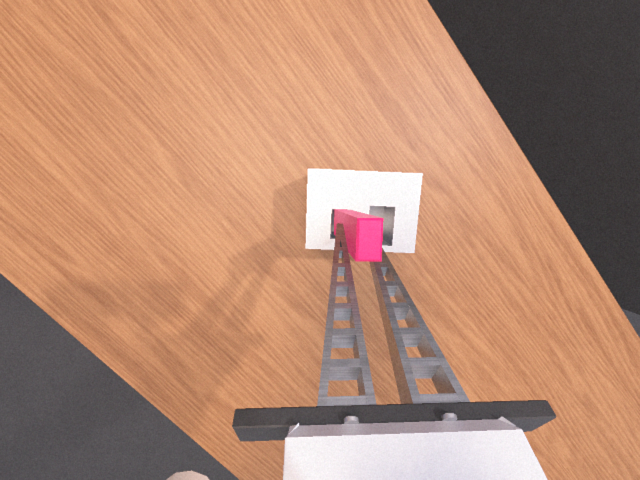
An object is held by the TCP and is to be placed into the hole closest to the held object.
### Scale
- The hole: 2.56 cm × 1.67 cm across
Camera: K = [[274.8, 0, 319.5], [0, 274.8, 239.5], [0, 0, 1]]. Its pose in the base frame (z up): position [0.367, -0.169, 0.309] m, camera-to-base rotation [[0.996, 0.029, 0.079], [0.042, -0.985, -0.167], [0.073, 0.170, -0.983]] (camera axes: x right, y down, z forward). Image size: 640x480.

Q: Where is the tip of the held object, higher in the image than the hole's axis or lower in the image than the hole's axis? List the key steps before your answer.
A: Tip at (341, 221), hole at (341, 224)
Gap along the axis ≈ 0.6 mm
Pushed straight in, it lands at (341, 221)
Its miss has a component of 2.7 px toward the top of the picture
Scale that way ≈ 1.1 px/mm
Offset = 2.7 / 1.1 = 2.5 mm
Answer: higher
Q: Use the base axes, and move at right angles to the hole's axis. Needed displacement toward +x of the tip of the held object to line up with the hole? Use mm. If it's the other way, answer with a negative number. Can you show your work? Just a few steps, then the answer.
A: Move to the right ≈ -0.3 mm, along [1.00, 0.04, 0.07]
Move toward the bottom of the picture ≈ 2.5 mm, along [0.04, -1.00, 0.00]
x: -0.3 × 1.0 + 2.5 × 0.04 = -0.2 mm
Answer: -0.2
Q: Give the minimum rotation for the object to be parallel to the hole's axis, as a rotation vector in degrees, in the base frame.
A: [1, -3, 0]
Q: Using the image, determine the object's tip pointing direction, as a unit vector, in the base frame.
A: [0.02, -0.02, -1.00]
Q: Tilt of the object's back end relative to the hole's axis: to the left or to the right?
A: right
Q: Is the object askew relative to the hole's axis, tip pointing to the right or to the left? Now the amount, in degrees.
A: 3 degrees left
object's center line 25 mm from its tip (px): (345, 224)
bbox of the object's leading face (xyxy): [335, 210, 347, 232]
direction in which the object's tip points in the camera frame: [-0.05, -0.15, 0.99]
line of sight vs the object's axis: 9 degrees
